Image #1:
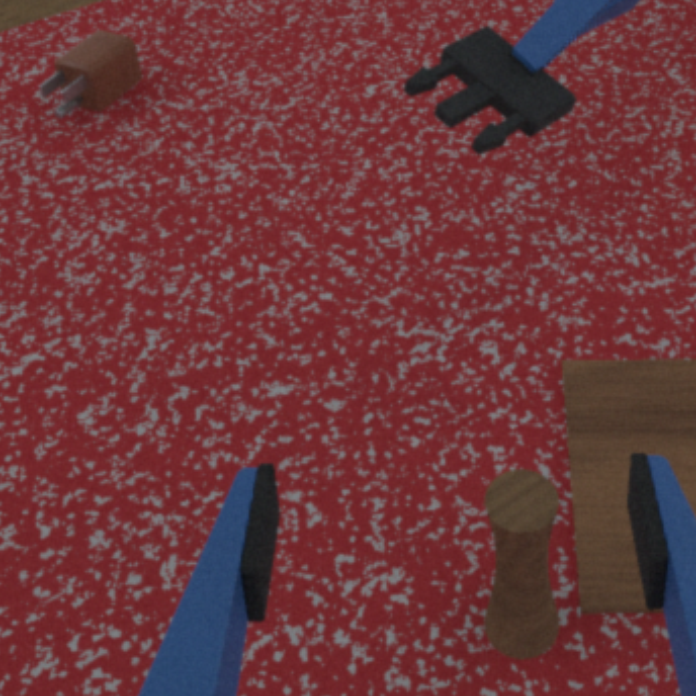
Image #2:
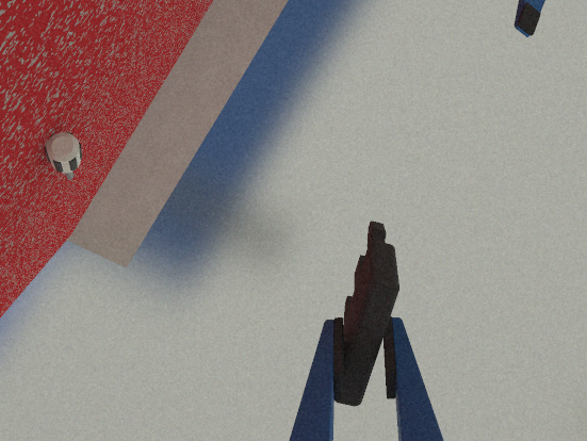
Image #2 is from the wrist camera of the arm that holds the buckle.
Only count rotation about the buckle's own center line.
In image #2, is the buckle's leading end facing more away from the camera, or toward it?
away
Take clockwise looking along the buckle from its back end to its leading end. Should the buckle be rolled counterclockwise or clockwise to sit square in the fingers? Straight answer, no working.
counterclockwise
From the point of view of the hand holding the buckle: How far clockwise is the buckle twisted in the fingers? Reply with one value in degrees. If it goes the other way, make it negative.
17
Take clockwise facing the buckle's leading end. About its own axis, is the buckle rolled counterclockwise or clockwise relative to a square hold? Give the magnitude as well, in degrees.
counterclockwise, 17°
